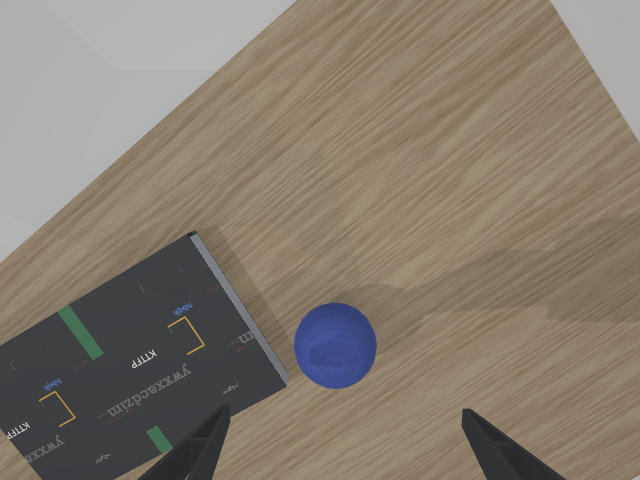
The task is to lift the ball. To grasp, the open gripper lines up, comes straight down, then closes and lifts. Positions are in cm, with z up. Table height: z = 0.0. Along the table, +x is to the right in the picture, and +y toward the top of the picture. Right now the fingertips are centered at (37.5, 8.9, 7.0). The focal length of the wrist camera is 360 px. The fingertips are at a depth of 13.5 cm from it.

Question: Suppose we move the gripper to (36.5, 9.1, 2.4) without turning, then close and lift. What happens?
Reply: It's held firmly, and lifts cleanly.

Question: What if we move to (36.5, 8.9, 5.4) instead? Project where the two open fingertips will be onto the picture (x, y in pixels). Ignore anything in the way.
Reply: (216, 388) and (423, 391)

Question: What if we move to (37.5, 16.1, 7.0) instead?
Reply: (221, 224) and (476, 227)

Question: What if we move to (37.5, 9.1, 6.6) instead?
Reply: (232, 400) and (457, 404)

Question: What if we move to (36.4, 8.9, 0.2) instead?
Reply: (241, 334) and (396, 337)
